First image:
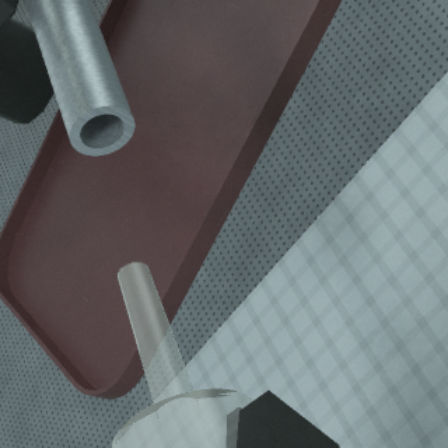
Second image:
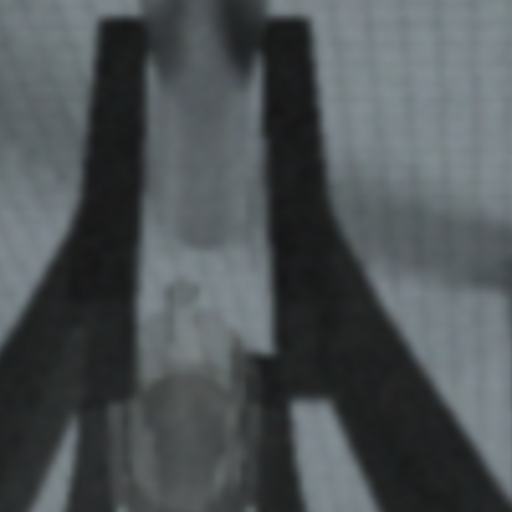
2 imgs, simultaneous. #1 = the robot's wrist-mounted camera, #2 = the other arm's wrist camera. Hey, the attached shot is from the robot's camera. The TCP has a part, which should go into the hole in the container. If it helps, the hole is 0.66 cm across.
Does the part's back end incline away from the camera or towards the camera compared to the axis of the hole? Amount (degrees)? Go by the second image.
0.5° towards

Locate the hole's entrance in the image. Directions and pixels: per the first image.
[102, 131]

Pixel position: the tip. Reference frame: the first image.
[133, 272]

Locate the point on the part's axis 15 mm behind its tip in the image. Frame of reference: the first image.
[163, 365]

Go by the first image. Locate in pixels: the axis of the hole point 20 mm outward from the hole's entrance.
[138, 236]

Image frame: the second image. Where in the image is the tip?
[182, 292]

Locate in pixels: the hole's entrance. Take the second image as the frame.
[204, 212]

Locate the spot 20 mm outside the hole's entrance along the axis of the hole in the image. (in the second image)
[204, 281]

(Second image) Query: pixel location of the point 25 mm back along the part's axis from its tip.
[184, 365]

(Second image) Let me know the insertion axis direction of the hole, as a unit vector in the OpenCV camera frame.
[0.00, -0.60, -0.80]

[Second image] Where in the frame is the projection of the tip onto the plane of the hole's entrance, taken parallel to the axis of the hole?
[180, 211]

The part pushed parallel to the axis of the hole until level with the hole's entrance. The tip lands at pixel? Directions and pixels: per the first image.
[90, 144]

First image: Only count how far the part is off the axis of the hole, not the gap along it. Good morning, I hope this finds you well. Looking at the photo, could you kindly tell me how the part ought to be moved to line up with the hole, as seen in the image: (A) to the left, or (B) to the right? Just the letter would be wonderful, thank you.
B

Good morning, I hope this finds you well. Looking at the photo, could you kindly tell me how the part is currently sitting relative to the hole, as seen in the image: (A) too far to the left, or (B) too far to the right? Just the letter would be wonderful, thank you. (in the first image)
A
